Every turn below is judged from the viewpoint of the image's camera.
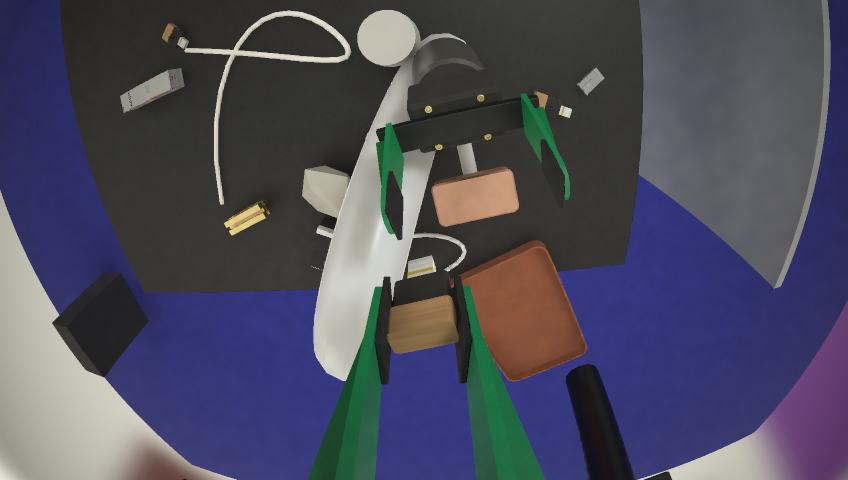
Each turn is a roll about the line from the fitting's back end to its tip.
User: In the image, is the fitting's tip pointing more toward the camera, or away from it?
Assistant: Away
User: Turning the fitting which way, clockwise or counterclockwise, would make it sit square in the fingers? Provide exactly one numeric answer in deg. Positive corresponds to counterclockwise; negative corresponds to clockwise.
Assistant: -15
